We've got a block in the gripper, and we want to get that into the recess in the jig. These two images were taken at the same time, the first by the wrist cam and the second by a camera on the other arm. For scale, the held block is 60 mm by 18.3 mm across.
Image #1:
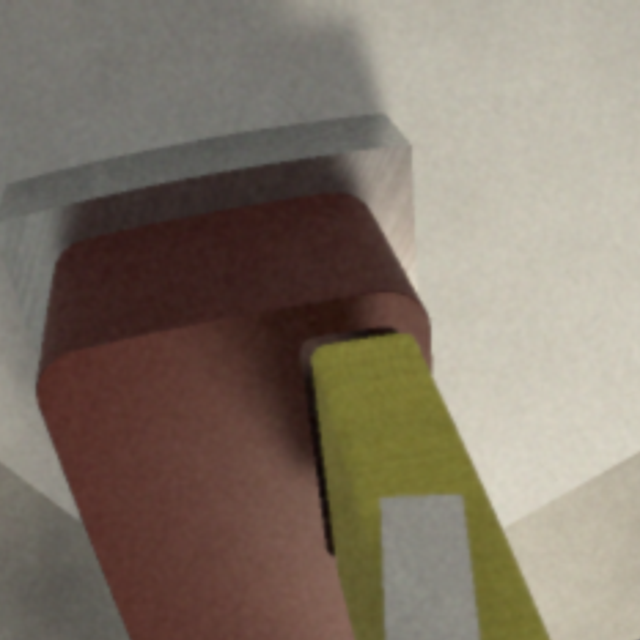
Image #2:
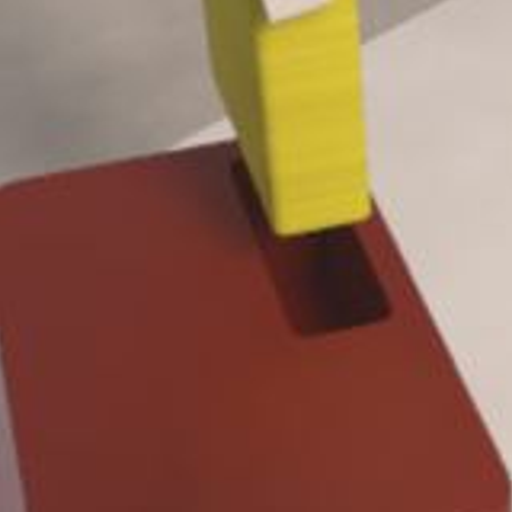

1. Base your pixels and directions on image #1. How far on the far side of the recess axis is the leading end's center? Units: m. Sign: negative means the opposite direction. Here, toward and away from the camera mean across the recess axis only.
-0.0091

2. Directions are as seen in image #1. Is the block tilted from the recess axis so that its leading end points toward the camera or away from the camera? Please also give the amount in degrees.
0°

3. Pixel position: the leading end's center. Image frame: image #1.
[372, 468]

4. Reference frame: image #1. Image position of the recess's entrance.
[359, 452]

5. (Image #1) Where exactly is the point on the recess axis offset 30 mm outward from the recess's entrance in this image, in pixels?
[390, 549]

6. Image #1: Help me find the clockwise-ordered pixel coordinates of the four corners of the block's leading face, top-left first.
[310, 347], [415, 330], [420, 565], [338, 580]

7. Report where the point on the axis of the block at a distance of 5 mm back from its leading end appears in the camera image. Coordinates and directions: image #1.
[378, 485]

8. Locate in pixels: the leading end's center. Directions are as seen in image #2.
[286, 139]

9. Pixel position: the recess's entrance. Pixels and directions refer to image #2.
[305, 234]

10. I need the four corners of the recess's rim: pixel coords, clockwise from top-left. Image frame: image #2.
[225, 160], [315, 143], [397, 318], [294, 340]

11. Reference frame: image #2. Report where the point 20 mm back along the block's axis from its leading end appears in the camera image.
[277, 50]

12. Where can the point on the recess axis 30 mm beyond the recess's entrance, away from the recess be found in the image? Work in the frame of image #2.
[293, 105]

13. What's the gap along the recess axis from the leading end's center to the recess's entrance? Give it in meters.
0.0166 m

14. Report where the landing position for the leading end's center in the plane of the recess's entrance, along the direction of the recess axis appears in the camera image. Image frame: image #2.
[293, 208]

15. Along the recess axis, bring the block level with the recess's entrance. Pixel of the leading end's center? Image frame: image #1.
[355, 418]

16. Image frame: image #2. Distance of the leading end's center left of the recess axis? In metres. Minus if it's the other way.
0.0019
